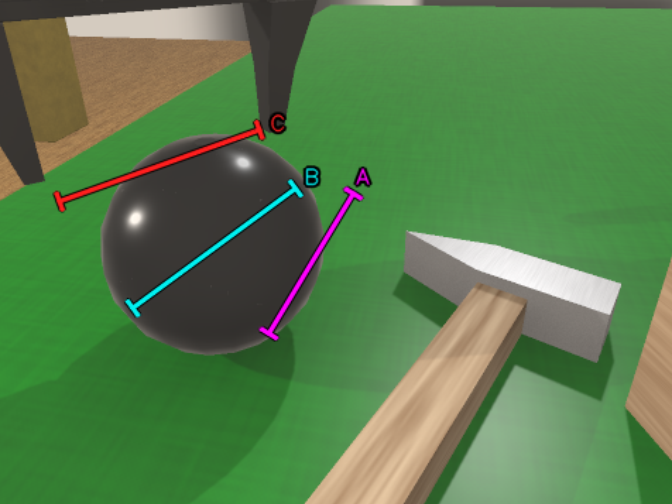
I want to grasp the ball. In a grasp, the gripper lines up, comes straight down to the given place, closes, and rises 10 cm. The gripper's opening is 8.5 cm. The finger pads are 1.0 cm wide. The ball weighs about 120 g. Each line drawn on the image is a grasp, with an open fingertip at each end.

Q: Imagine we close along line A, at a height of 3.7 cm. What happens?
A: It slips out as the fingers close.
